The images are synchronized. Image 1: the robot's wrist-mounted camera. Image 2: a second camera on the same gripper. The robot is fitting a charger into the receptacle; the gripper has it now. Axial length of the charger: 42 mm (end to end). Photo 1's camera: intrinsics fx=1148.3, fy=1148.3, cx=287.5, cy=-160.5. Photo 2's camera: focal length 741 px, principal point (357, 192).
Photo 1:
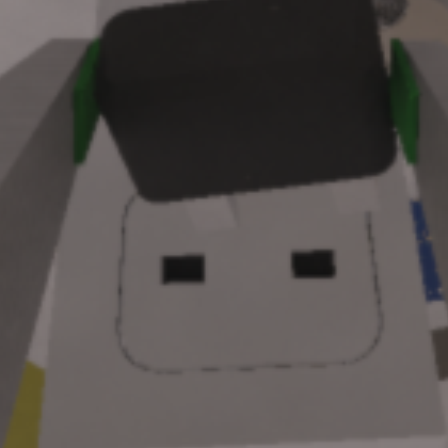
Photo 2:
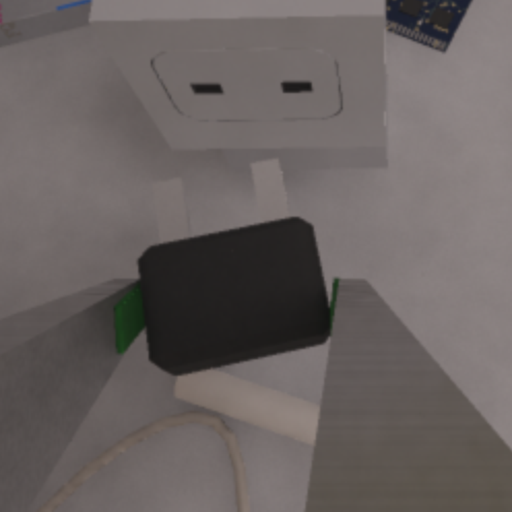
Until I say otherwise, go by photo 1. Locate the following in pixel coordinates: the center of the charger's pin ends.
(288, 211)
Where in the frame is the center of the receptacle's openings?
(248, 266)
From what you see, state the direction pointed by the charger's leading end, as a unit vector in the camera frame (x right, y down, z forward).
[0.18, 0.76, 0.62]
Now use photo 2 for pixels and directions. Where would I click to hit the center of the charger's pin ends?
(217, 171)
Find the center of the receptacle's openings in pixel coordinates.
(251, 87)
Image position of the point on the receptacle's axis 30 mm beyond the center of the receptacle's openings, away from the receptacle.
(244, 203)
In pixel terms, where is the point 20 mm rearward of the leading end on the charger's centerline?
(230, 255)
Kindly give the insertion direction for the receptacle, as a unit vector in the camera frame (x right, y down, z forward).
[0.01, -0.93, 0.37]
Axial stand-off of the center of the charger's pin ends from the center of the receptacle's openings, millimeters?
24.2 mm
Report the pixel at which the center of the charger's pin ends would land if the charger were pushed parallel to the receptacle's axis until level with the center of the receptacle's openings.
(224, 78)
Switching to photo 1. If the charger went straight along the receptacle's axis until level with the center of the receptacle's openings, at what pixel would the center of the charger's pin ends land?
(283, 291)
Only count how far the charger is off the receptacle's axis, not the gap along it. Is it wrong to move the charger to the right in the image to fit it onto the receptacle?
Yes
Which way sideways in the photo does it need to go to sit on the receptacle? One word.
left
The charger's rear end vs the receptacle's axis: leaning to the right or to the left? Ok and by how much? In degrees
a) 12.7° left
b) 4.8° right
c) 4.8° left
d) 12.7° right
a
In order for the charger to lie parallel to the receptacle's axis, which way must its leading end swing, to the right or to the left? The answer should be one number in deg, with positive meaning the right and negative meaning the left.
-12.7
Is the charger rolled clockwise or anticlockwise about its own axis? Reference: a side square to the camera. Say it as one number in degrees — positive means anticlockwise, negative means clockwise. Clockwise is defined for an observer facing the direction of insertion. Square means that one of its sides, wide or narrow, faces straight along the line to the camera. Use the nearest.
-14.8
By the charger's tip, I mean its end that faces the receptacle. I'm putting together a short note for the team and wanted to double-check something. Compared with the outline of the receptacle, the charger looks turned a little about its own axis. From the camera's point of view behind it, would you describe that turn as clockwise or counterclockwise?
Clockwise
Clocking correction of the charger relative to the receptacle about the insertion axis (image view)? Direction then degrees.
CCW 2.5 deg
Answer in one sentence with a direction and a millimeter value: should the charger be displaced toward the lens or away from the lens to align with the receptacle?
It should be displaced 4.2 mm away from the lens.
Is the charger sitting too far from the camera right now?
No
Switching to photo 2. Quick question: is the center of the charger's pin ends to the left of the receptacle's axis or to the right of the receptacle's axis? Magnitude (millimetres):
6.6 mm left
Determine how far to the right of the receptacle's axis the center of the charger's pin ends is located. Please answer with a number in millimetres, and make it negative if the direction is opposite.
-6.6
